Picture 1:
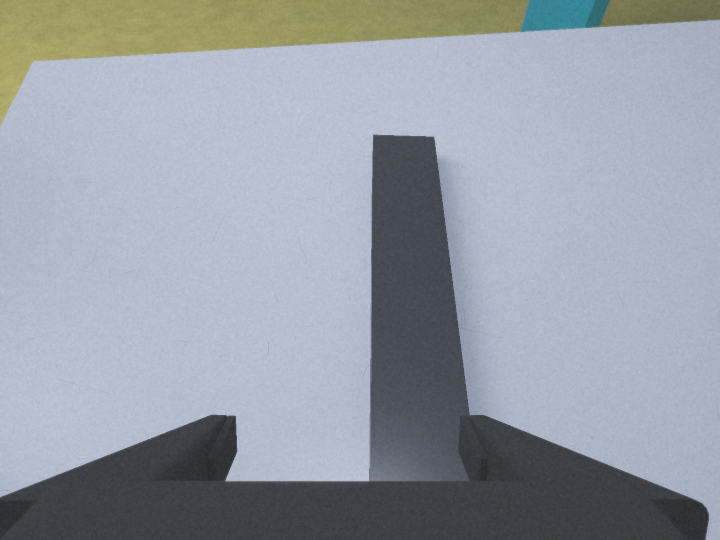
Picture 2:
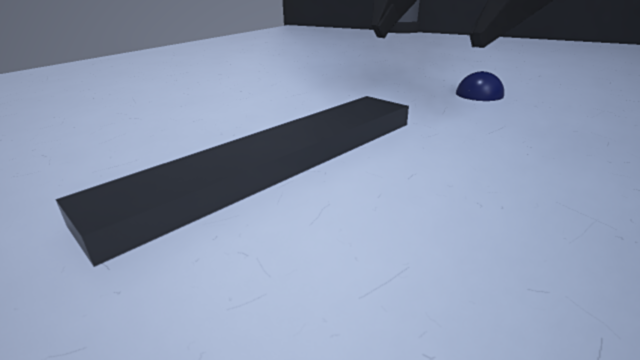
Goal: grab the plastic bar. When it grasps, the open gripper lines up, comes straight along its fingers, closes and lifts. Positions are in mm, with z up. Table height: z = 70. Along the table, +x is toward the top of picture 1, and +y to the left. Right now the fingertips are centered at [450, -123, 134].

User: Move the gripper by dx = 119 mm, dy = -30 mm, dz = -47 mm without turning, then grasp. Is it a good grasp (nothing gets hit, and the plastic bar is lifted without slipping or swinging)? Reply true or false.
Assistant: true

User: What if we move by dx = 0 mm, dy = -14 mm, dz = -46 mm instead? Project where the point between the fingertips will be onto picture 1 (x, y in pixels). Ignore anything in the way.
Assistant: [385, 479]

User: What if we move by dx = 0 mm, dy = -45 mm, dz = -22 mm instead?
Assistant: [485, 459]

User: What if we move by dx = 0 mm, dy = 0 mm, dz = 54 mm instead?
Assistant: [349, 334]

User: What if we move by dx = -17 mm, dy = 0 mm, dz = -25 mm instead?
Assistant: [347, 516]

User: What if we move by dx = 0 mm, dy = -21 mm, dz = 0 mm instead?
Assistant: [422, 433]
